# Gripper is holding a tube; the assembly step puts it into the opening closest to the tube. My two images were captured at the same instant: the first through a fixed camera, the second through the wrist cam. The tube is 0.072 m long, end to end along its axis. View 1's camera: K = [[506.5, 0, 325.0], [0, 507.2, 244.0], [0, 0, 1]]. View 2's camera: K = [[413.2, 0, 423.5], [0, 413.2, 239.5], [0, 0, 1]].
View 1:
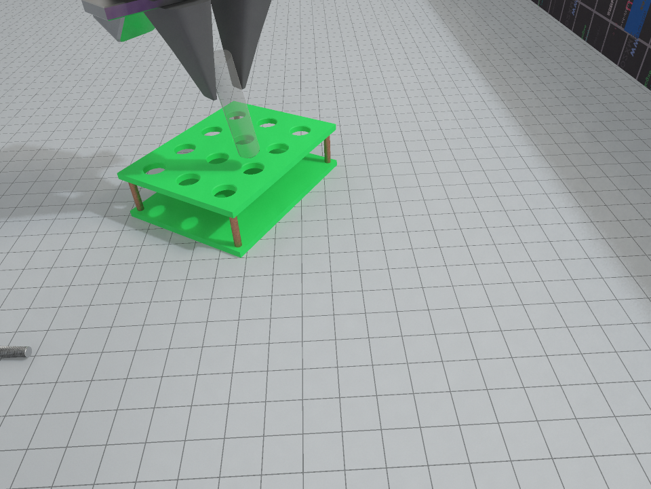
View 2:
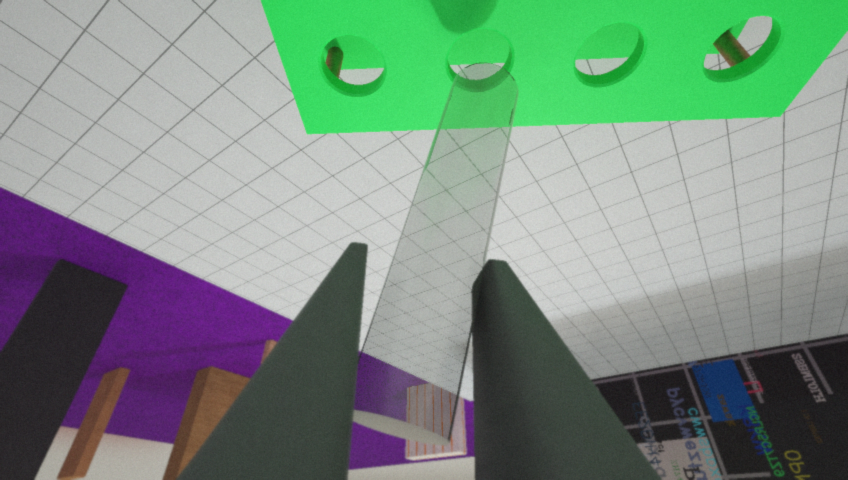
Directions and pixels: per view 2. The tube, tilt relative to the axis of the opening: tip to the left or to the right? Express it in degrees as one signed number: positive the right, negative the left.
14

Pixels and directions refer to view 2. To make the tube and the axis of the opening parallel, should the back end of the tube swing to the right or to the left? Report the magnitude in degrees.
14° right

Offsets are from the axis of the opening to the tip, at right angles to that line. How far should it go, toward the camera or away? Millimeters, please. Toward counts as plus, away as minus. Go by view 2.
-0.7 mm
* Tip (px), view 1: (249, 151)
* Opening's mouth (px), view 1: (252, 168)
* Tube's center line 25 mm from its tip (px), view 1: (239, 122)
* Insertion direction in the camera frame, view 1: [0.03, 0.77, 0.64]
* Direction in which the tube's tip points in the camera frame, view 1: [0.12, 0.59, 0.79]
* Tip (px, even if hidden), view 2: (485, 90)
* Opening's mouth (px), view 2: (479, 62)
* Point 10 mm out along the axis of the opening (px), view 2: (483, 86)
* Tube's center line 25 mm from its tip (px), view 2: (463, 171)
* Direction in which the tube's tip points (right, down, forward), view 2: [0.25, -0.81, 0.53]
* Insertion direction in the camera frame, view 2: [0.00, -0.81, 0.59]
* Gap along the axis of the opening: 12.7 mm
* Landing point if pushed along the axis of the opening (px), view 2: (480, 59)
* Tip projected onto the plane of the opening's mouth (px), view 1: (251, 167)

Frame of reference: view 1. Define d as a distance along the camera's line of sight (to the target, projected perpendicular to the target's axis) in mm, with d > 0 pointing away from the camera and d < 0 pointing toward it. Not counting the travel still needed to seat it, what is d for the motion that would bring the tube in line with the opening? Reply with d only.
-0.6

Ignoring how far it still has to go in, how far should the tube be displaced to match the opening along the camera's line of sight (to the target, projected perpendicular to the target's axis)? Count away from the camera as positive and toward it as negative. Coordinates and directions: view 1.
-0.6 mm

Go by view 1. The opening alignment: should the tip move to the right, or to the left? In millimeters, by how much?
0.4 mm right

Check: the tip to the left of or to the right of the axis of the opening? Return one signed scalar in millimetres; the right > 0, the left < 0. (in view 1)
-0.4
